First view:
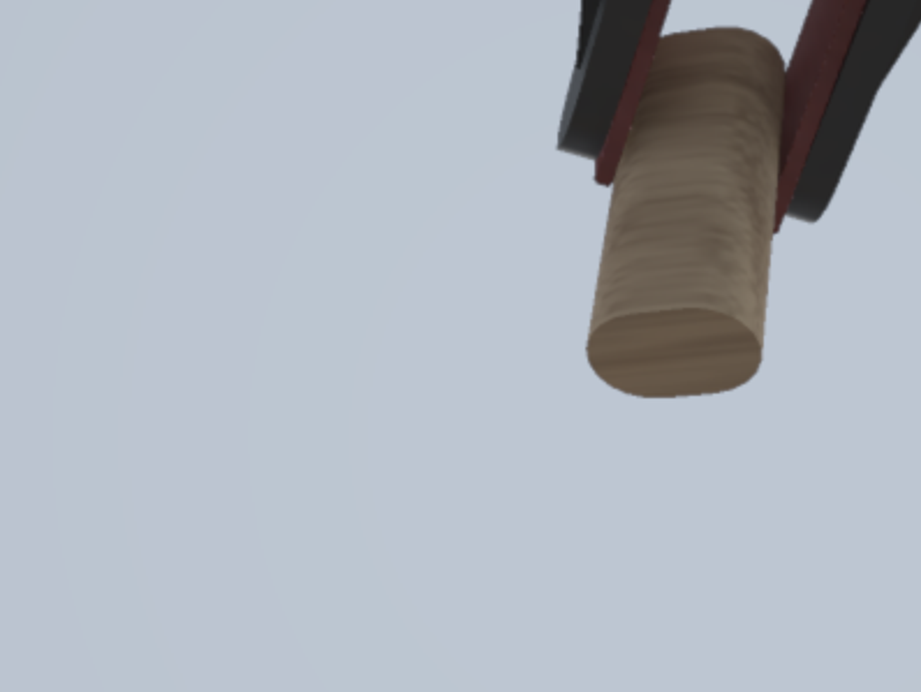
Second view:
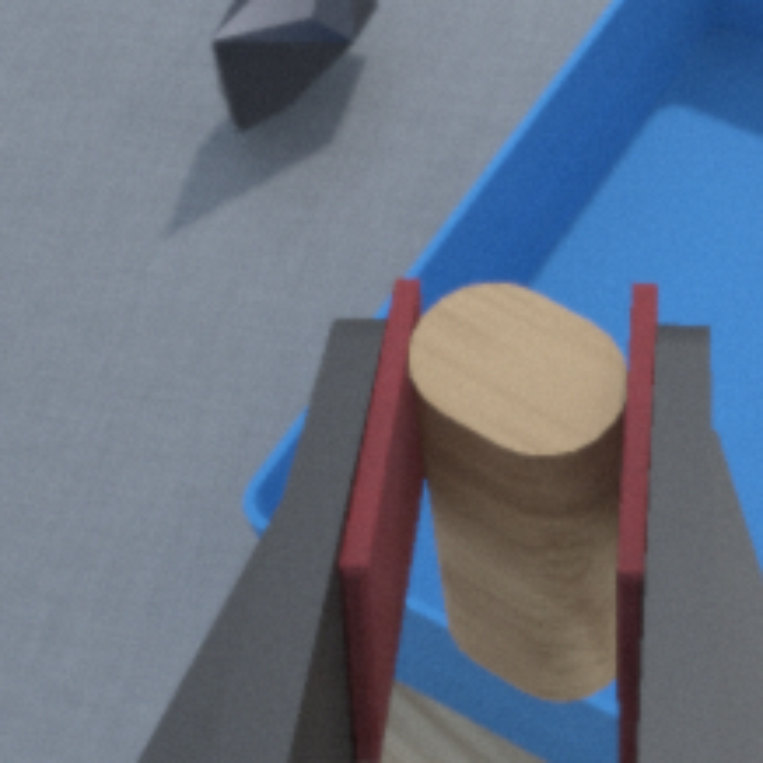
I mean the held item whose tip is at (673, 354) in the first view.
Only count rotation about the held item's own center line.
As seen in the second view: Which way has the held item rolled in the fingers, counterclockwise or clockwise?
Clockwise
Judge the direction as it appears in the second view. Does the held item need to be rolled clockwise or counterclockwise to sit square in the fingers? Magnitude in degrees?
31 degrees counterclockwise
